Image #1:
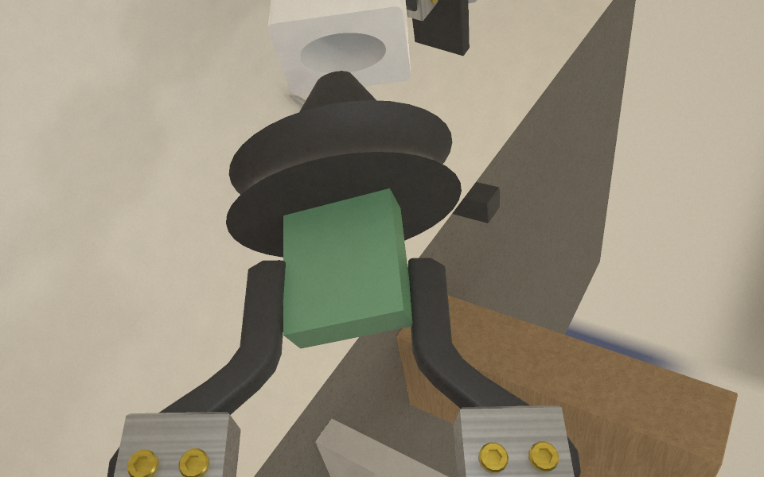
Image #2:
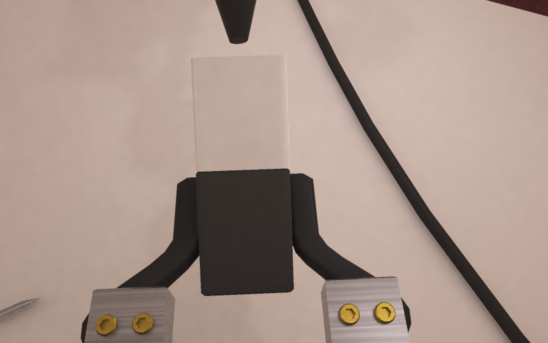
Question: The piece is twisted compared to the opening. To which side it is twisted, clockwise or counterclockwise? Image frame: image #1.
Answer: Counterclockwise

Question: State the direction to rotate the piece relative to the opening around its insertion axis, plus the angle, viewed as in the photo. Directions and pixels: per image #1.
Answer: clockwise, 9°

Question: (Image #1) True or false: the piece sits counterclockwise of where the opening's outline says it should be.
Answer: True.

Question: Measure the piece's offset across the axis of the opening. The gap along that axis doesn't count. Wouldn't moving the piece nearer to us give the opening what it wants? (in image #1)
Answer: Yes

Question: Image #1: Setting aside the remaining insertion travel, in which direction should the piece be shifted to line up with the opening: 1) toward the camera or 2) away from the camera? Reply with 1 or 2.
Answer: 1

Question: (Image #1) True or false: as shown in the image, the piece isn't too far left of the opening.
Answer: False

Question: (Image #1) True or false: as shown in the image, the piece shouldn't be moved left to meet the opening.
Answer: True

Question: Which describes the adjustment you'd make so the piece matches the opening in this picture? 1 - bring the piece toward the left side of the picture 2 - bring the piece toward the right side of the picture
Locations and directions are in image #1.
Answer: 2

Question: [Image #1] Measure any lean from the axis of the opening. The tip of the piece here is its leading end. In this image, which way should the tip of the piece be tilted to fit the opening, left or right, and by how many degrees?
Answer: Right, 3 degrees

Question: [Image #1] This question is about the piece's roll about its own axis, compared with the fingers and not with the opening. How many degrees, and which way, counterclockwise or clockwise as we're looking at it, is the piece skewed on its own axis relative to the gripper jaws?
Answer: 18 degrees counterclockwise
